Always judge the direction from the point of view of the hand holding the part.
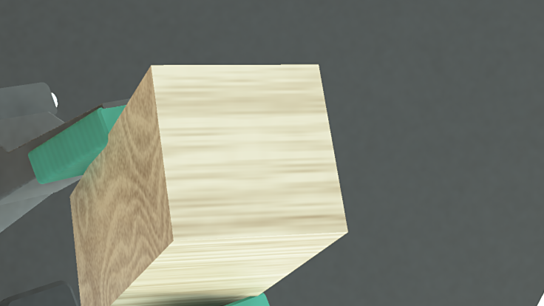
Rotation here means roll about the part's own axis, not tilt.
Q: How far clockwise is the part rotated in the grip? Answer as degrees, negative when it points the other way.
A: -16
